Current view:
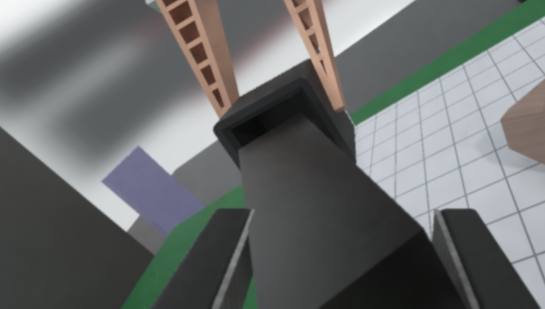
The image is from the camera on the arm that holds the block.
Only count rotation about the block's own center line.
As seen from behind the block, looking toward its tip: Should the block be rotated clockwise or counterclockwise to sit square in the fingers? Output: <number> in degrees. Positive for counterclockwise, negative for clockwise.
-29
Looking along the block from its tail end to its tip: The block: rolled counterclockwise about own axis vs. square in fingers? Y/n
Yes
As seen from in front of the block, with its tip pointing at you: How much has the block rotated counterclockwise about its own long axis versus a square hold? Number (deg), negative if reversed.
-29
